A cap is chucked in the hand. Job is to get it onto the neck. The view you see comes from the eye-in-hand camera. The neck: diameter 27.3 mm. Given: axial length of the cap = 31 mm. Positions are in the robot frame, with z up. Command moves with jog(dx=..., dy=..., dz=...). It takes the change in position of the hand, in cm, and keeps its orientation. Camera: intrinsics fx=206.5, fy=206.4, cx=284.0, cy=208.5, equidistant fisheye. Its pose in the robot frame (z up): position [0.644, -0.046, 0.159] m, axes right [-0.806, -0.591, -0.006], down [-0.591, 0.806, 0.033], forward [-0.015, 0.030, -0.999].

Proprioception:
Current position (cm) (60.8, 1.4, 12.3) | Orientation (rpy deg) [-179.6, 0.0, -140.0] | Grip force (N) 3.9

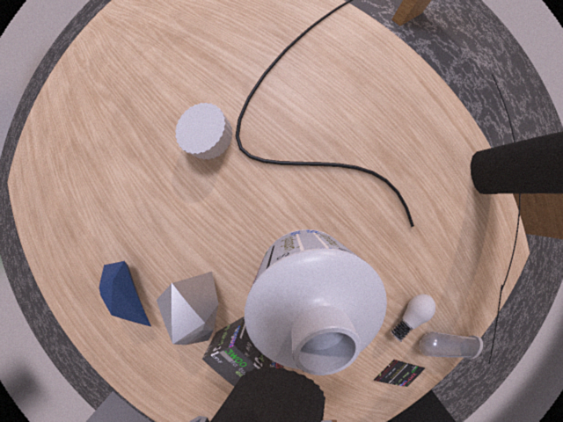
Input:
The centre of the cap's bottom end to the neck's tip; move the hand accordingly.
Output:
jog(dx=-0.6, dy=-2.3, dz=-1.0)
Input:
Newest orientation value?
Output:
[-179.6, 0.0, -140.0]
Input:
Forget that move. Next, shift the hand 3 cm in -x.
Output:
jog(dx=-3.0, dy=0.0, dz=0.0)
